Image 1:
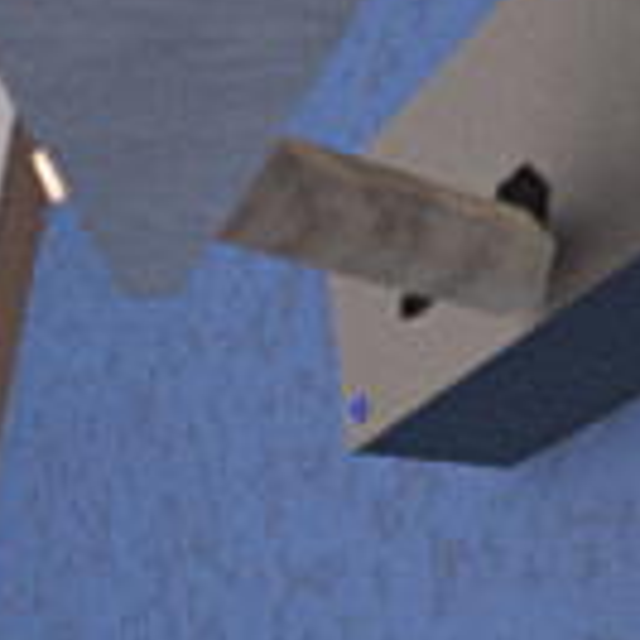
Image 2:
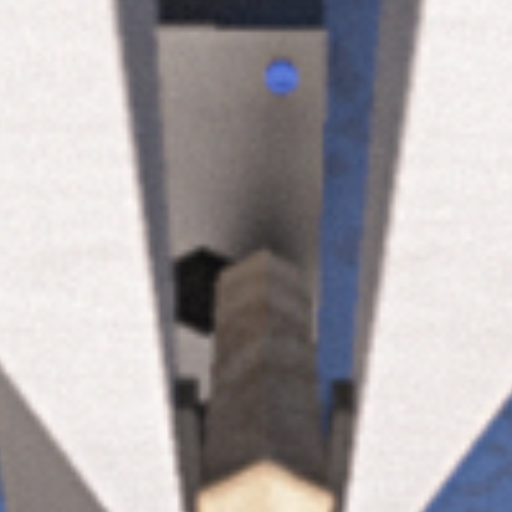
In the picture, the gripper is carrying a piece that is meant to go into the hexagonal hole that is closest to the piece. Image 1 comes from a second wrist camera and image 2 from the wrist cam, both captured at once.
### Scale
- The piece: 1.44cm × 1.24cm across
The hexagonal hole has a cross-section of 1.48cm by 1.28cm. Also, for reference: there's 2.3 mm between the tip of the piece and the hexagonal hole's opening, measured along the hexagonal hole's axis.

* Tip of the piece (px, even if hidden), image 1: (518, 265)
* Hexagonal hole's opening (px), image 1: (519, 213)
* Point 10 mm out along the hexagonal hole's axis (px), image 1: (456, 201)
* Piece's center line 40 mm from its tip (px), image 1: (270, 192)
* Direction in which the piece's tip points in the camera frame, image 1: [0.85, 0.22, 0.48]
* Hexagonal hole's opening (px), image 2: (203, 292)
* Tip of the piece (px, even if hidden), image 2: (264, 297)
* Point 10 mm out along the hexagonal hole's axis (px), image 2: (200, 329)
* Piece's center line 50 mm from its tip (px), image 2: (264, 455)
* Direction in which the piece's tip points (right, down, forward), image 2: [-0.03, -0.51, 0.86]
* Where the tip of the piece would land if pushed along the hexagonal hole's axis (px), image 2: (264, 289)
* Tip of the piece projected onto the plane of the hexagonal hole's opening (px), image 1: (532, 267)
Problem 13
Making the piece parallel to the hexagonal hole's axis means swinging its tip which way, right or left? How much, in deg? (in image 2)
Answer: 0°
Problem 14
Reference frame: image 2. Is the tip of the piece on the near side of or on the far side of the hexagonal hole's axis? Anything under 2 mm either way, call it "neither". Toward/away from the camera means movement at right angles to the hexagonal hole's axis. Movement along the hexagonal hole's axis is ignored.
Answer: neither
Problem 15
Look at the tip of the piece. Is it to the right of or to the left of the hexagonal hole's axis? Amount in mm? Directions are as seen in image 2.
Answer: Right, 9 mm
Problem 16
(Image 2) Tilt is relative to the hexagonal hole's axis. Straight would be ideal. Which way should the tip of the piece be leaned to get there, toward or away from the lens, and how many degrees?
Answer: Toward the lens, 10°
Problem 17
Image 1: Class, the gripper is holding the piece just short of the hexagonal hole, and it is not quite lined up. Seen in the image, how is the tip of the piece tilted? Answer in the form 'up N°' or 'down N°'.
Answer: down 5°
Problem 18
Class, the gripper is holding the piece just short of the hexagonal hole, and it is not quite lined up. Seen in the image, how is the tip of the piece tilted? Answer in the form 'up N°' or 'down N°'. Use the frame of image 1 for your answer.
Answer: down 5°
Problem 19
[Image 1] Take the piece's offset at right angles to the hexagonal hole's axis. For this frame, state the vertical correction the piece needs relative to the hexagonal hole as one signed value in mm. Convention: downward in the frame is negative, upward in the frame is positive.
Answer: +7 mm
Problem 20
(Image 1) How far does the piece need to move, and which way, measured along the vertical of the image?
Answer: 7 mm toward the top
